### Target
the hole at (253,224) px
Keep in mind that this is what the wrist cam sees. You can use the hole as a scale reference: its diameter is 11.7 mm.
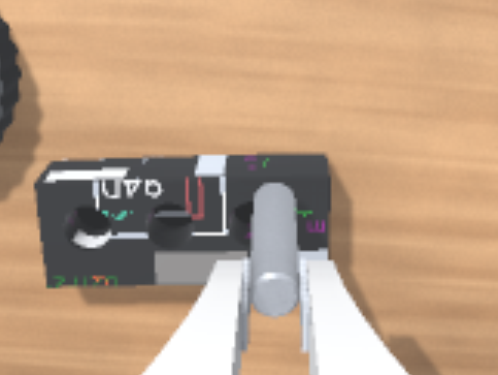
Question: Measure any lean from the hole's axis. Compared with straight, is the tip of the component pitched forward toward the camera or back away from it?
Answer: The tip is pitched forward toward the camera.
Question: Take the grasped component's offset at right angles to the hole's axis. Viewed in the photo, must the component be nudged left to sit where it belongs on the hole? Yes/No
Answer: Yes
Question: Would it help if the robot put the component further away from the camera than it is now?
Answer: Yes
